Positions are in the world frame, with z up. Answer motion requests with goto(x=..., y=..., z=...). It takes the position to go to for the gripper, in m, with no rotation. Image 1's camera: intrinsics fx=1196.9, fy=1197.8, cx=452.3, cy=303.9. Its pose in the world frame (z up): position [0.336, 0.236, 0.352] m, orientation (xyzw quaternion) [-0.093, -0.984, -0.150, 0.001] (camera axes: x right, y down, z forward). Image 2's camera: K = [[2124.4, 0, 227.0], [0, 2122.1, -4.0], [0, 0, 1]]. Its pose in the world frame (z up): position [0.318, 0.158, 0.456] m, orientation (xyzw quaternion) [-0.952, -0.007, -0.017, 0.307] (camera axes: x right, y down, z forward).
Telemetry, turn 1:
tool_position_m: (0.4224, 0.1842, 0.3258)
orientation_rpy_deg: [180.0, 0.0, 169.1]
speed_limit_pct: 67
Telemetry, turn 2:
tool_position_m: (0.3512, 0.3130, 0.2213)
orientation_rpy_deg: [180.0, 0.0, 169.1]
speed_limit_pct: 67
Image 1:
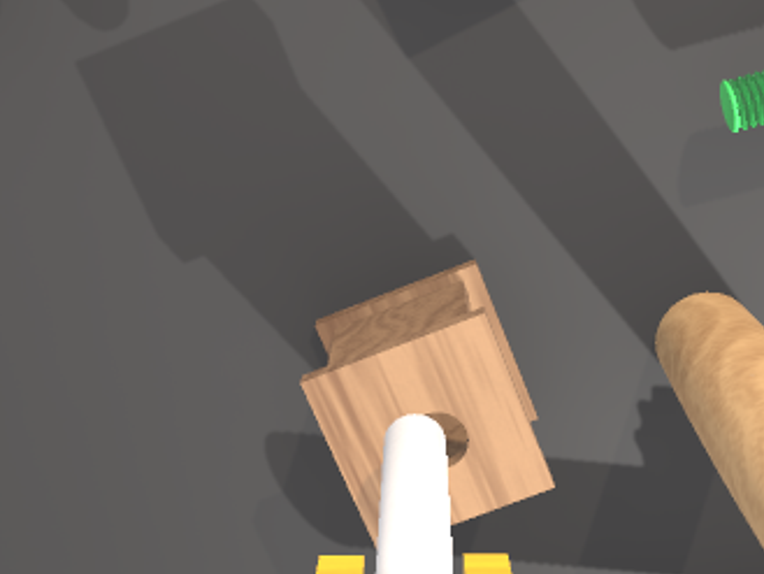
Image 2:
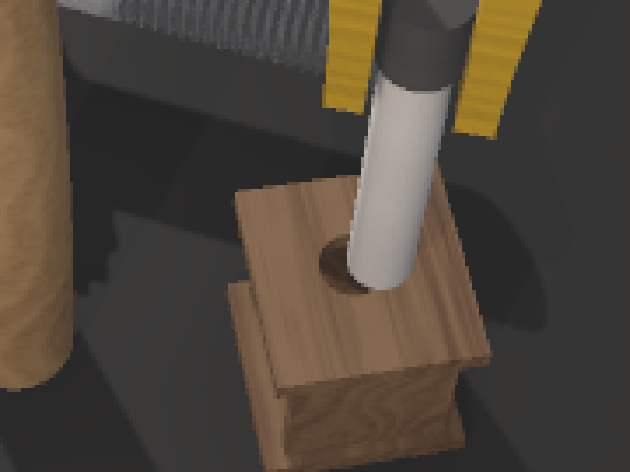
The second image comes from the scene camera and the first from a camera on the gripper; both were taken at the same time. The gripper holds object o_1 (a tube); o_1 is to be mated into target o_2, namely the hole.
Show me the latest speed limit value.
67%
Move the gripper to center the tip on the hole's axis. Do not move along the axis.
goto(x=0.3483, y=0.3187, z=0.2213)
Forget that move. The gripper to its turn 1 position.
goto(x=0.4224, y=0.1842, z=0.3258)
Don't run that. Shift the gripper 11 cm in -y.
goto(x=0.3512, y=0.2030, z=0.2213)
